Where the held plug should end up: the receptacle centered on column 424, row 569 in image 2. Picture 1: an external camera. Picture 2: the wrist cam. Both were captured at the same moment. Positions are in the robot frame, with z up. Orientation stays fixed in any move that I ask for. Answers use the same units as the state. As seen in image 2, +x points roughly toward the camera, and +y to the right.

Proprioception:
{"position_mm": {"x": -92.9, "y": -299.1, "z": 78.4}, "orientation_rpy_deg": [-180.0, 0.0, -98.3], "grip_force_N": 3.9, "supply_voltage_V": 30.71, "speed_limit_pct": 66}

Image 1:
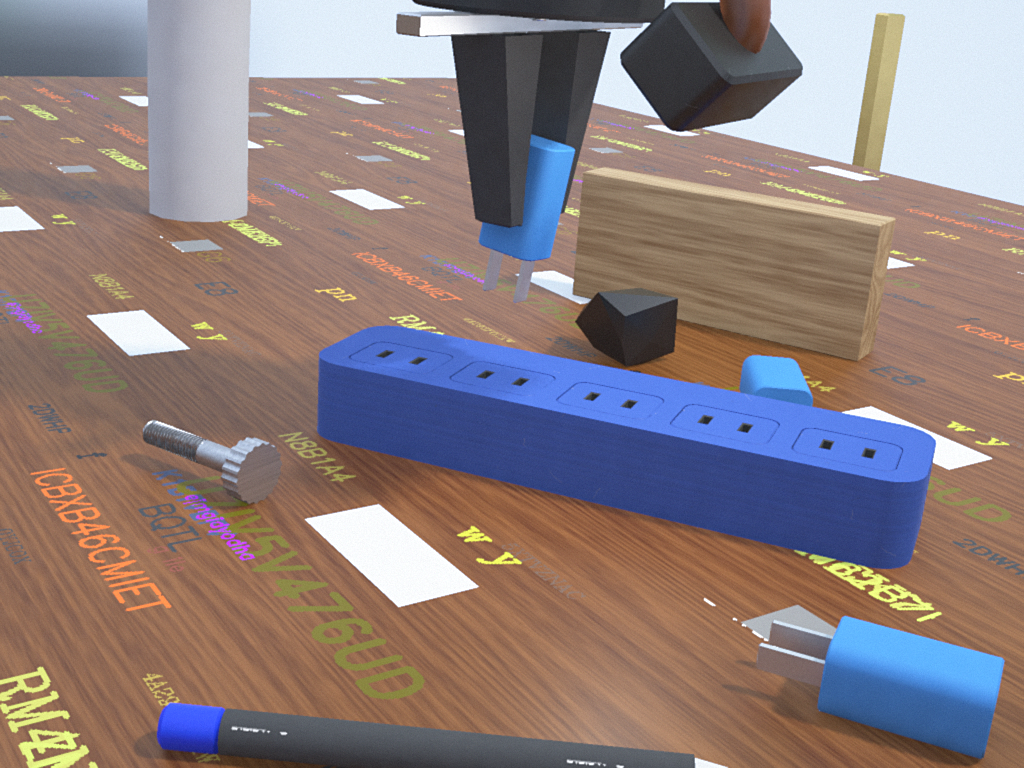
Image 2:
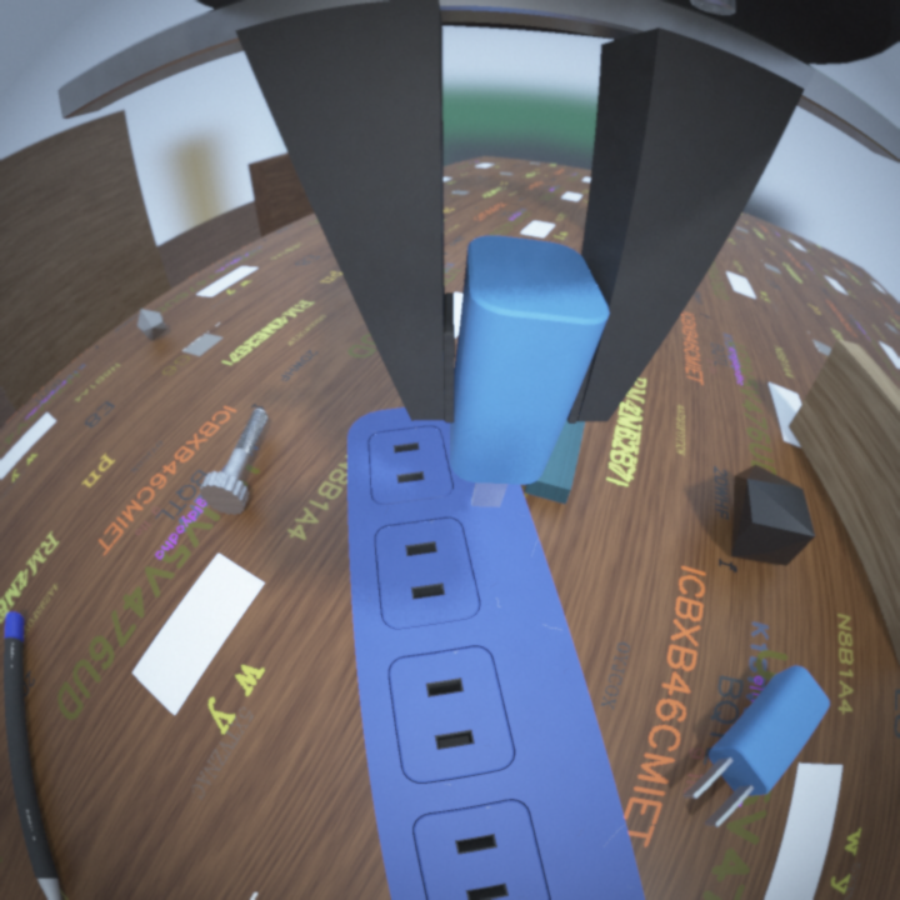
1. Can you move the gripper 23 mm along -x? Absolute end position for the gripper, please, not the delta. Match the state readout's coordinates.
{"x": -115.9, "y": -299.1, "z": 78.4}
